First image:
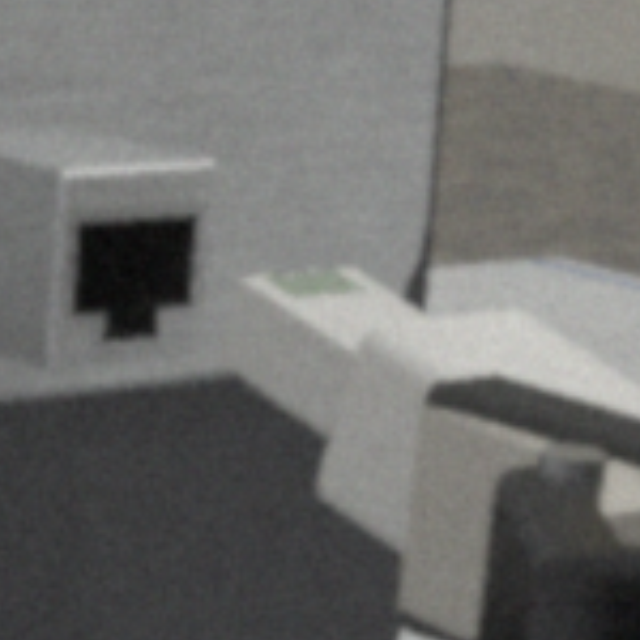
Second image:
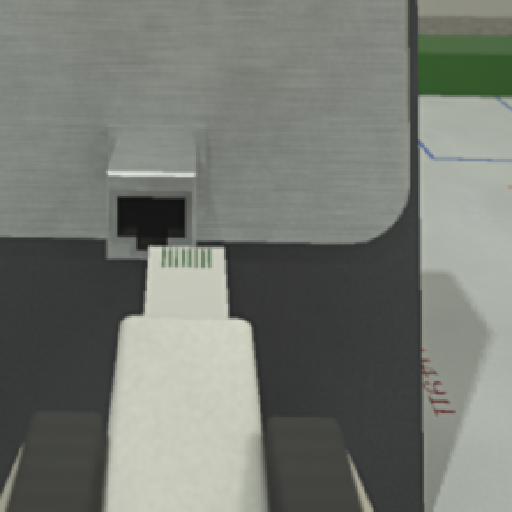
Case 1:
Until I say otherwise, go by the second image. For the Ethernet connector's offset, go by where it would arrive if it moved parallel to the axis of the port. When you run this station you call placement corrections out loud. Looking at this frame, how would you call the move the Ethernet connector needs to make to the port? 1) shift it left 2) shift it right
1
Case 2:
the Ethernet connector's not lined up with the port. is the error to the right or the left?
to the right
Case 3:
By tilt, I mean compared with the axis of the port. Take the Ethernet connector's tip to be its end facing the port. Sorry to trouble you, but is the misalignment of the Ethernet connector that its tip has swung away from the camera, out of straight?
No
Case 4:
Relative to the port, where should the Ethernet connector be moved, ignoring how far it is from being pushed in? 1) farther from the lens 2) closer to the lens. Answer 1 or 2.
2
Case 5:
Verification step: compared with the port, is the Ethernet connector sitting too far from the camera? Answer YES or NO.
YES
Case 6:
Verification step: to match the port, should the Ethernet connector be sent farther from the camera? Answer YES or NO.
NO
